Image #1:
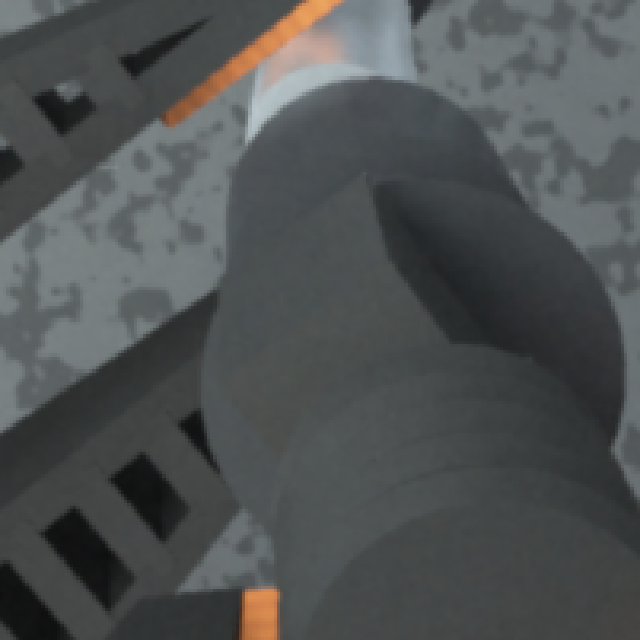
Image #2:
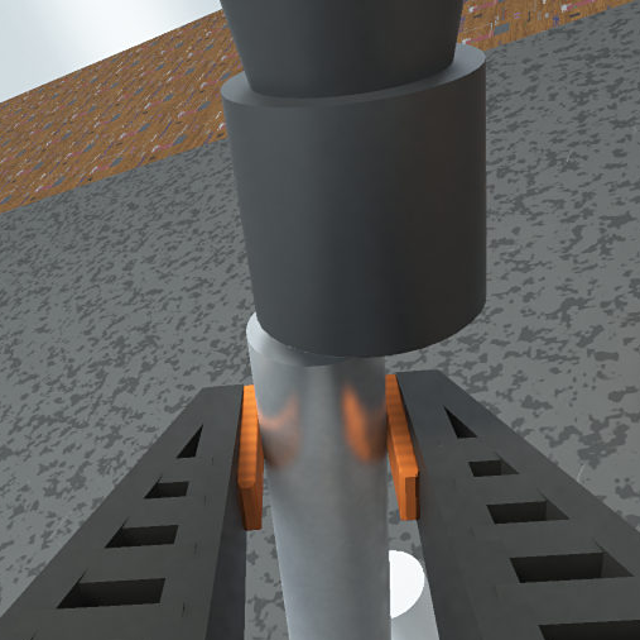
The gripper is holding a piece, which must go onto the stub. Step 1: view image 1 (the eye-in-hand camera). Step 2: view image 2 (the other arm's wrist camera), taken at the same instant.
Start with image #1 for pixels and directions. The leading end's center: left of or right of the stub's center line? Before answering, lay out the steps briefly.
Leading end at (368, 218), stub at (333, 150)
Gap along the axis ≈ 2.2 mm
Pushed straight on, it lands at (368, 207)
Its miss has a component of 35.3 px right
Scale that way ≈ 15.18 px/mm
Offset = 35.3 / 15.18 = 2.3 mm
So: right

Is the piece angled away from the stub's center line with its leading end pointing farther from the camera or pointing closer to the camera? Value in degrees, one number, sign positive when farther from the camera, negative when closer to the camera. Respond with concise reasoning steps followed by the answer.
Leading end at (368, 218)
50 mm back along its center line: (443, 501)
If it were straight, that would be at (376, 589)
The difference has a component of 86.1 px closer to the camera
At about 20.74 px/mm, that's 86.1 / 20.74 = 4.2 mm
Its rear end leans asin(4.2 / 50) = 5° that way, so its leading end points farther from the camera
So: 5

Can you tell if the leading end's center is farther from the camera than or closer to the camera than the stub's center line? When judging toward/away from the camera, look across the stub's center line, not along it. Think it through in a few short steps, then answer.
Image #1: leading end at (368, 218), stub at (333, 150)
Image #2: leading end at (368, 300), stub at (314, 324)
Let g be the gap along the axis, d the offset away from image #1's camera, and s the offset to the right in image #1
s ≈ 2.3 mm
In image #1 it looks 4.4 mm out along the axis: 0.29 g + 0.96 d - 0.03 s = 4.4
In image #2 it looks 1.6 mm out along the axis: 0.83 g - 0.33 d + 0.46 s = 1.6
Solving: g = 2.2 mm, d = 4.0 mm
So: farther

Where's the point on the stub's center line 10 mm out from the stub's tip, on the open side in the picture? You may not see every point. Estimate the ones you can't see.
(331, 197)

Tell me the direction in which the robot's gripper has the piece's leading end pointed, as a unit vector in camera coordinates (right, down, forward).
[-0.01, -0.33, 0.94]

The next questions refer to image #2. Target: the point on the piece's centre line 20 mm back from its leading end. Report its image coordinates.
(347, 48)

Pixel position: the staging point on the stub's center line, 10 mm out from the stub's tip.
(305, 218)

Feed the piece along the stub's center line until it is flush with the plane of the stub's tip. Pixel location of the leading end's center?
(369, 323)
